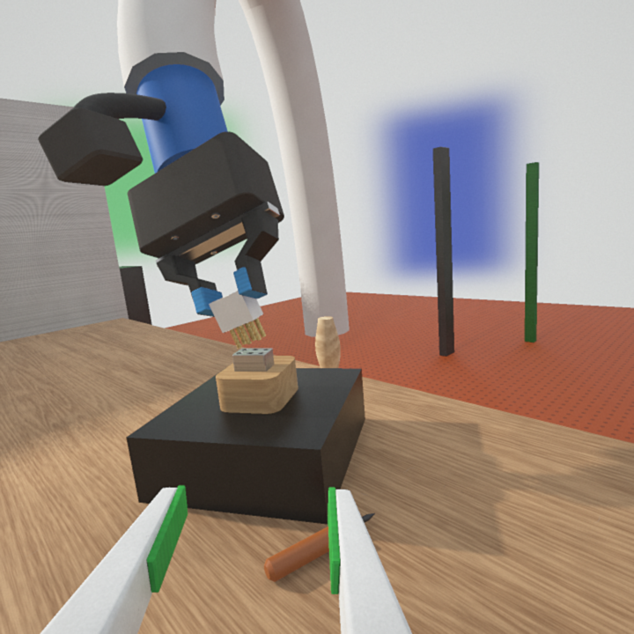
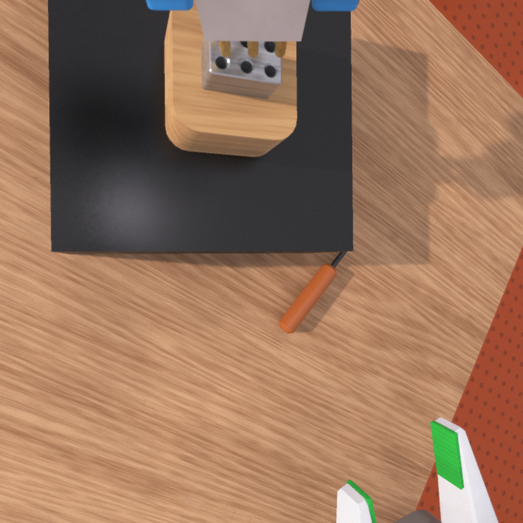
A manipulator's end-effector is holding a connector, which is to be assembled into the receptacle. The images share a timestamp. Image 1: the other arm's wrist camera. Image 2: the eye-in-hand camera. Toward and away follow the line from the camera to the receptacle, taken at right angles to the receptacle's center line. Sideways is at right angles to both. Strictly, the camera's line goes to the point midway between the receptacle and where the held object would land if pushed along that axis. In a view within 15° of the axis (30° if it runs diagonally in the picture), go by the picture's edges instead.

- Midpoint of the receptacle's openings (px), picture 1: [252, 351]
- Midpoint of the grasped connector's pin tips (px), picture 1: [252, 342]
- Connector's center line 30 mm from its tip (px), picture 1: [233, 301]
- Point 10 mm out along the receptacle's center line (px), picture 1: [250, 337]
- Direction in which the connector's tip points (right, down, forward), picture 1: [0.41, 0.91, 0.11]
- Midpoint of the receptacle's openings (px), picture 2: [247, 53]
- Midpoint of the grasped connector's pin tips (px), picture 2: [253, 38]
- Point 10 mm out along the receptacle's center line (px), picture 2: [257, 35]
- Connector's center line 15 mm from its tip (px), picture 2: [252, 5]
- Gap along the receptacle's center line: 6.2 mm
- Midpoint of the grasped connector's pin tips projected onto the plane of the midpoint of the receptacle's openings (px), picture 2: [246, 49]
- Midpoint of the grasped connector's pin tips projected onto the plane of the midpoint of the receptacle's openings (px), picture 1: [253, 350]

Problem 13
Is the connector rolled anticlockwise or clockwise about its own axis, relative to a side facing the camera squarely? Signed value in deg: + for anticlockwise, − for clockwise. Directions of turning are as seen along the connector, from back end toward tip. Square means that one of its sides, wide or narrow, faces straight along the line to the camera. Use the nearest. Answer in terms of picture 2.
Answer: 0

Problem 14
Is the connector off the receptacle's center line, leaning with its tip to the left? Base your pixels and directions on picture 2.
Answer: No

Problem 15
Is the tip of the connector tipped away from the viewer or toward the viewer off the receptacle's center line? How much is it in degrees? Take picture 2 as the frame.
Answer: Away, 11 degrees

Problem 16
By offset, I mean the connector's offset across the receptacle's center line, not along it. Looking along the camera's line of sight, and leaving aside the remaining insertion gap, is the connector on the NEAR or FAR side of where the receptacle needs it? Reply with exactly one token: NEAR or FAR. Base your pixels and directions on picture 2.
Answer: FAR

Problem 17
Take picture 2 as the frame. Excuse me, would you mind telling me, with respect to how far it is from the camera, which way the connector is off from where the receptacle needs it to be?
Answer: Too far from the camera

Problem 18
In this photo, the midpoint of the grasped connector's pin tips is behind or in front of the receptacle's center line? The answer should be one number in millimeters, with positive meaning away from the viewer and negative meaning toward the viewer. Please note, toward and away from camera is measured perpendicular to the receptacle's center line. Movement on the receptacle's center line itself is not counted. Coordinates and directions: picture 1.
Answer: 1.1

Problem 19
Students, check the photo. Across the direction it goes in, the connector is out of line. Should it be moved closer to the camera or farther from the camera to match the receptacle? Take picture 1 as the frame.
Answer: Closer

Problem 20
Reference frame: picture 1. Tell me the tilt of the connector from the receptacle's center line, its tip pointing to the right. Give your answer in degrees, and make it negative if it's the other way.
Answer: 18

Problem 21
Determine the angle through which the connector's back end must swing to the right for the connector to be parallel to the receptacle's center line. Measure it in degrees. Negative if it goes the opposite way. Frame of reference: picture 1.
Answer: 18

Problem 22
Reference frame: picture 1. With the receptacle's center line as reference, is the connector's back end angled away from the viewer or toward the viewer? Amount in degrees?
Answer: Away, 8 degrees
